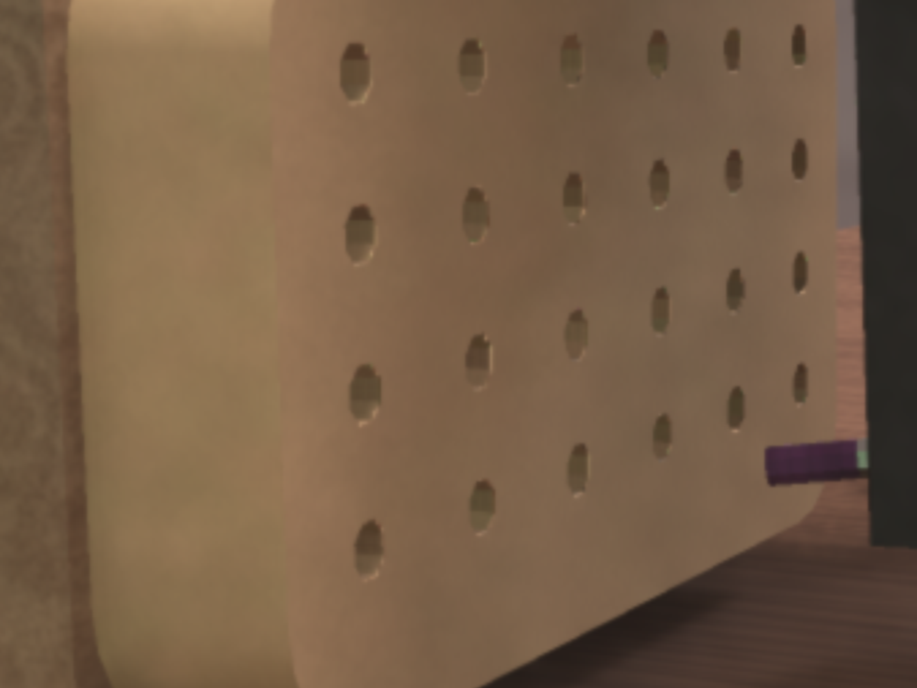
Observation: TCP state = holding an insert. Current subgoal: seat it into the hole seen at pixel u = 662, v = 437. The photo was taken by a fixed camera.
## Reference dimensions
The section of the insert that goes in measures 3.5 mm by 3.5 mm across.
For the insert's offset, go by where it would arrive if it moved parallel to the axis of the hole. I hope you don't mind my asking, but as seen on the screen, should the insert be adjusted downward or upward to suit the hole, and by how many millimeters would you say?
Upward, 2.0 mm

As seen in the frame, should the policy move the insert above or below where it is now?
Above

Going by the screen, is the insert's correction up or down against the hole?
The correction is up on the screen.

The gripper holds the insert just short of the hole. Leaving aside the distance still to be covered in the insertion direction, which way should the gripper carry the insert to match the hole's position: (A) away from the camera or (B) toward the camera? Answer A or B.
B

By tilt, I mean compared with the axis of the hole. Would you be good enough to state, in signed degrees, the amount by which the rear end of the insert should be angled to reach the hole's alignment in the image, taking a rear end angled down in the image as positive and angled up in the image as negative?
+8°

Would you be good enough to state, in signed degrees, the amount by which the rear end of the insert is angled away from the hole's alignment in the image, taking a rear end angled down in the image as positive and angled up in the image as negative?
-8°

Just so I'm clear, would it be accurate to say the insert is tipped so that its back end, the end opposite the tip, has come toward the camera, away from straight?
No
